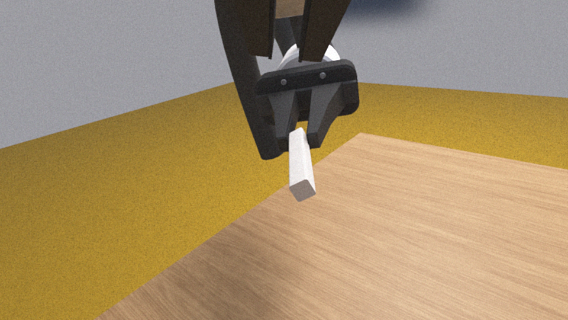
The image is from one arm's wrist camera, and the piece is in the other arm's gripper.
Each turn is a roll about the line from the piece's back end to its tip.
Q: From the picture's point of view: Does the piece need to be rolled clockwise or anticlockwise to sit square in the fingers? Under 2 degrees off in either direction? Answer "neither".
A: Clockwise
